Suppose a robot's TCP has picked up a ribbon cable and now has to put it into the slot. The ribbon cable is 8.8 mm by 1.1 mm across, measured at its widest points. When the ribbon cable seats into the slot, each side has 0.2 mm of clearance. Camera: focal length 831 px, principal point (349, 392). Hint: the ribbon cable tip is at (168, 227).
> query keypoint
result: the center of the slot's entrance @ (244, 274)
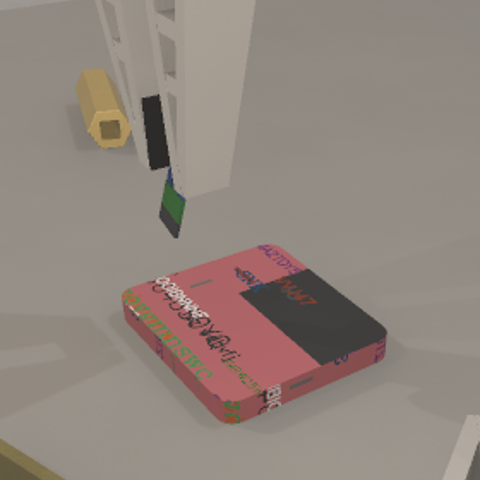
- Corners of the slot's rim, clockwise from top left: (232, 268), (238, 266), (256, 281), (251, 283)
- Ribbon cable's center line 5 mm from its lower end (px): (172, 208)
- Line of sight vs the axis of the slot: 58°
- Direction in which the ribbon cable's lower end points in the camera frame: [-0.30, 0.72, 0.62]
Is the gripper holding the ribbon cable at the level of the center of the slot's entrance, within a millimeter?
No
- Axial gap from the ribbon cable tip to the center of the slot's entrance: 21.7 mm
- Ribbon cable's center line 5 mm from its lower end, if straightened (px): (166, 207)
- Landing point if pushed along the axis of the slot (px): (176, 304)
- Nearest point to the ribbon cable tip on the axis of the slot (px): (241, 200)
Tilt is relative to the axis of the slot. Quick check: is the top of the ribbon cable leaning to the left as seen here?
No.
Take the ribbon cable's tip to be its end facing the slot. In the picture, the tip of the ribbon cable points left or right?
left
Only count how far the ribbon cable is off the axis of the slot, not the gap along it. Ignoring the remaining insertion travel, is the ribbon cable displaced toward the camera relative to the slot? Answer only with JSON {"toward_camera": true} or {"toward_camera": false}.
{"toward_camera": true}
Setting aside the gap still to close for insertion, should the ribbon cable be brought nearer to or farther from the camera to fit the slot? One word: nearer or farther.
farther
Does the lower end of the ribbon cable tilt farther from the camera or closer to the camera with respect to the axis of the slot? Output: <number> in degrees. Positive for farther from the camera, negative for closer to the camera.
3
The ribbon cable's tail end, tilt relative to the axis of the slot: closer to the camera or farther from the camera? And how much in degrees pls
3° closer
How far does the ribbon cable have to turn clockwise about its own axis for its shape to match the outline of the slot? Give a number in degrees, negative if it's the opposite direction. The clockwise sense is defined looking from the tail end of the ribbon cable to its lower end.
-4
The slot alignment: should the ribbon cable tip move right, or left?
Right
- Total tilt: 15°
